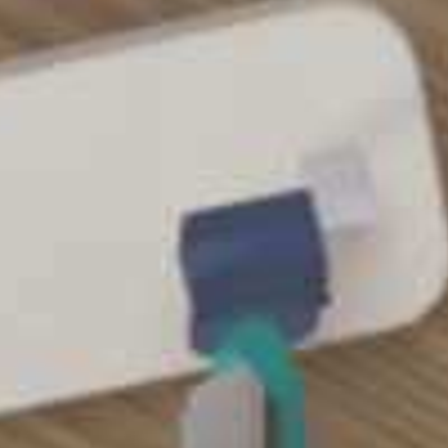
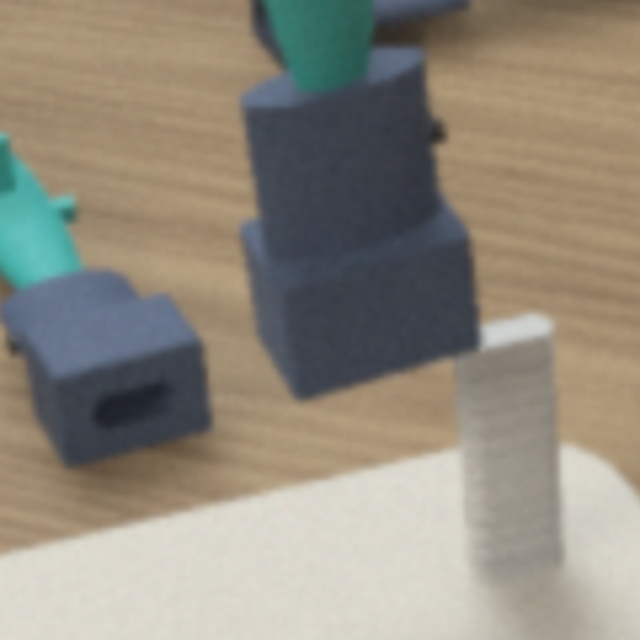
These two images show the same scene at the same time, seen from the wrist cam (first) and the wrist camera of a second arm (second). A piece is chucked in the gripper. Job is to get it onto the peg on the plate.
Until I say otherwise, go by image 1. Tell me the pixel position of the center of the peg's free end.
x=345, y=212
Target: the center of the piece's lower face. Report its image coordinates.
x=255, y=240
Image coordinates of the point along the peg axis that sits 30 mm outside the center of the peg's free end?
x=373, y=309
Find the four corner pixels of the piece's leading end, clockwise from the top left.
x=179, y=213, x=310, y=185, x=329, y=267, x=201, y=294
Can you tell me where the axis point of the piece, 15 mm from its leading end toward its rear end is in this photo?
x=254, y=298
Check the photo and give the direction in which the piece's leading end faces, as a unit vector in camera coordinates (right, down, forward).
[0.00, -0.44, 0.90]
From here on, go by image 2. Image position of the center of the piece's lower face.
x=369, y=342
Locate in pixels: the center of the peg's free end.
x=502, y=332
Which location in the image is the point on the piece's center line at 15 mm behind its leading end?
x=345, y=170
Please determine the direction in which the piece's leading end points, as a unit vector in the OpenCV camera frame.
[0.14, 0.84, 0.53]
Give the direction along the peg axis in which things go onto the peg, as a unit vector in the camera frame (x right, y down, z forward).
[0.10, 0.88, 0.46]
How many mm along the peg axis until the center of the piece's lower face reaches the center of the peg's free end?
1.9 mm
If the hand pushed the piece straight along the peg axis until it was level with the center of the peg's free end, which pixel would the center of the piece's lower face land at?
x=371, y=365
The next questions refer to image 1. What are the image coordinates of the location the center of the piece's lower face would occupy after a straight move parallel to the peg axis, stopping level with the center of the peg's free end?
x=254, y=235
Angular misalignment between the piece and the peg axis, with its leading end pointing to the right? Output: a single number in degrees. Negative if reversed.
4
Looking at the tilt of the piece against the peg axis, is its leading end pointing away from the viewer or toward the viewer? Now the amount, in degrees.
toward, 4°
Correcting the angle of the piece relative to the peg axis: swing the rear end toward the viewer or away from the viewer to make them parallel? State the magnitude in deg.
toward, 4°
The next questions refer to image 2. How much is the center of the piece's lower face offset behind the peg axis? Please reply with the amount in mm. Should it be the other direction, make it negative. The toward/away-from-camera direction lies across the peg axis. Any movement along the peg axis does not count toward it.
-3.4
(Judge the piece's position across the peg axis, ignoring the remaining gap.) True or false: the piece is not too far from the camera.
True
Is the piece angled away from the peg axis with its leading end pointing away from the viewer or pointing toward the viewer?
away
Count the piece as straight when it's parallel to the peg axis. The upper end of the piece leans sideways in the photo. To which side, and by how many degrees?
Left, 2°
